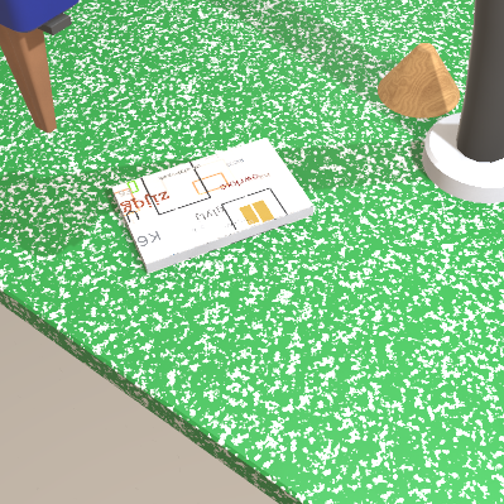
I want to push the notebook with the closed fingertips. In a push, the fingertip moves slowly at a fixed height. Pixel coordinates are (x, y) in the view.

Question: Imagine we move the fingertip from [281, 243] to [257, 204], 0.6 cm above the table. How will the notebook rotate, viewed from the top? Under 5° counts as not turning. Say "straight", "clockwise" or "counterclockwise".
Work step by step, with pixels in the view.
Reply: In the view, it goes mostly up.
The center of mass is at [211, 200].
The push's line passes right of the center of mass.
Pushing up, right of the center of mass, turns it counterclockwise.
Answer: counterclockwise
